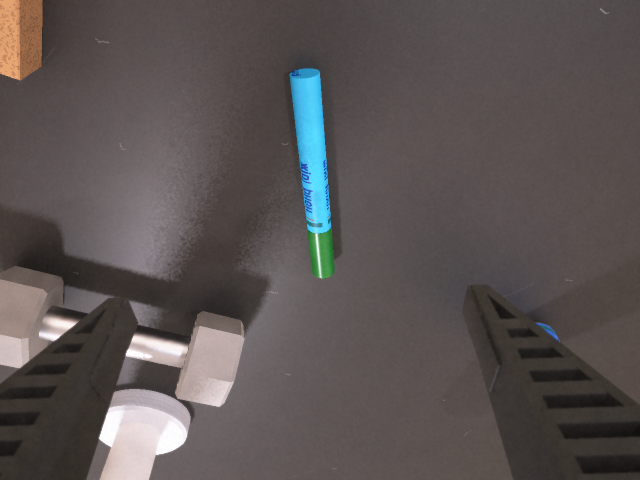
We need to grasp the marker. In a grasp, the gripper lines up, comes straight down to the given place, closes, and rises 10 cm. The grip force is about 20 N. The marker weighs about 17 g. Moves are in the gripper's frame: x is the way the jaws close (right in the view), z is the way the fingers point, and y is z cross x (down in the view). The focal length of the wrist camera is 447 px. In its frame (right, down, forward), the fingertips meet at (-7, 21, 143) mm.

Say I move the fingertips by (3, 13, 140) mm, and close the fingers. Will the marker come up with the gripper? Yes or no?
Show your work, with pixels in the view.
Open fingertips: (220, 148) and (402, 141)
Their height above the table: 7 mm
Way in: clear.
The fingers overlap it by 9 mm from their tips.
Width at the pads: 16 mm
Once gripped, the pads press on it head-on.
Weight: about 17 g
Center of mass: (315, 187), 29 mm horizontally from the middle of where it's gripped
The pads can hold that.
Answer: Yes
